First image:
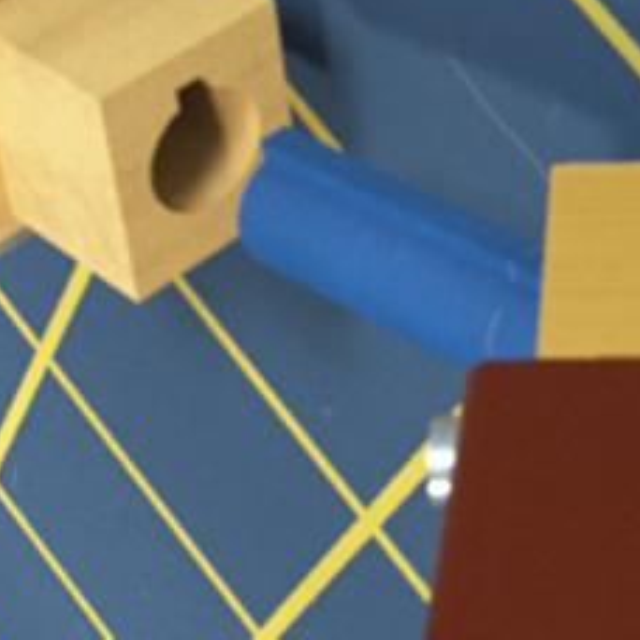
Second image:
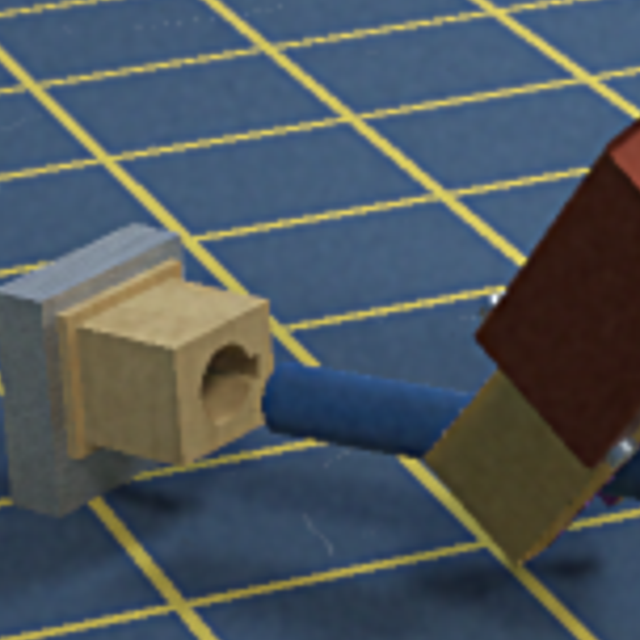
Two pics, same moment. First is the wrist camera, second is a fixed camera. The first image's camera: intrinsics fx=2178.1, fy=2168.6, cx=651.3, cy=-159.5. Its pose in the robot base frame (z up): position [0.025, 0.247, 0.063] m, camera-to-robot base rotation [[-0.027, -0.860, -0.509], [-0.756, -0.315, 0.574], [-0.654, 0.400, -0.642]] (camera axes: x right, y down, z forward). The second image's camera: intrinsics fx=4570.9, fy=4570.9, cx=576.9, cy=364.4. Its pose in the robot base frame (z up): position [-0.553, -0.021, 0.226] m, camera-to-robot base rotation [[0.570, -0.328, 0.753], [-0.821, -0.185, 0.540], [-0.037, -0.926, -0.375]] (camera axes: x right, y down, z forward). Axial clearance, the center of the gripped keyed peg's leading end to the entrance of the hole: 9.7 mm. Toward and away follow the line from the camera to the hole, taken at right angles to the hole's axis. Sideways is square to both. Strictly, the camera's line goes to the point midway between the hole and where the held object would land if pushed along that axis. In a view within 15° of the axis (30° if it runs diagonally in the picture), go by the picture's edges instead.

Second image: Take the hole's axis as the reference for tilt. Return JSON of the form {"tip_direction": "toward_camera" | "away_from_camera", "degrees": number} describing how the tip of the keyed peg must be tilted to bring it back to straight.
{"tip_direction": "away_from_camera", "degrees": 5}
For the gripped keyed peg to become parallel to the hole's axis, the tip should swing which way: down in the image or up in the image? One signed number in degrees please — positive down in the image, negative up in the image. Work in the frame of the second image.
-3
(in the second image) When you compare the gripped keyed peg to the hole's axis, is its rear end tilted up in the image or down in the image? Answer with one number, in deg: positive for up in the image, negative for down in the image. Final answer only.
+3
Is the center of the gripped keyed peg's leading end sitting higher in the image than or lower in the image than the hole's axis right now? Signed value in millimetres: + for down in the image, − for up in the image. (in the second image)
+0.2
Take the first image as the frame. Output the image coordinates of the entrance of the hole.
(206,150)
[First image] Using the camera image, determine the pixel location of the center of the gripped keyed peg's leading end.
(283,199)
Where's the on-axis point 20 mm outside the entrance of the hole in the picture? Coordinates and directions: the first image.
(367,250)
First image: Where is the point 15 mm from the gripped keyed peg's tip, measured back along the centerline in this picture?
(406,261)
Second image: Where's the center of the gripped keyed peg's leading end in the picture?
(278,397)
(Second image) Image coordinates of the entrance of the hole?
(226,383)
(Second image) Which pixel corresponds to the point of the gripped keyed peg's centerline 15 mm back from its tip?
(369,413)
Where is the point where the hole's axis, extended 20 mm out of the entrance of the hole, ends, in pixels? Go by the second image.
(337,409)
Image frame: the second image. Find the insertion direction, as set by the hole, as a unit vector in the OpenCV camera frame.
[-0.82, -0.19, 0.54]
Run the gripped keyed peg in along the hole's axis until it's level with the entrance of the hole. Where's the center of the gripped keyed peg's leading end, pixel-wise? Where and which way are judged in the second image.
(225,384)
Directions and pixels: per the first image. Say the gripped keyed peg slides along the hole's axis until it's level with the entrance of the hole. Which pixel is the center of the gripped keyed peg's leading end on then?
(207,152)
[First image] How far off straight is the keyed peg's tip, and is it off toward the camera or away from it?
5°, away from the camera
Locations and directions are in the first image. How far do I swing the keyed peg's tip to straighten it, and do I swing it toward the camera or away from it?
5°, toward the camera
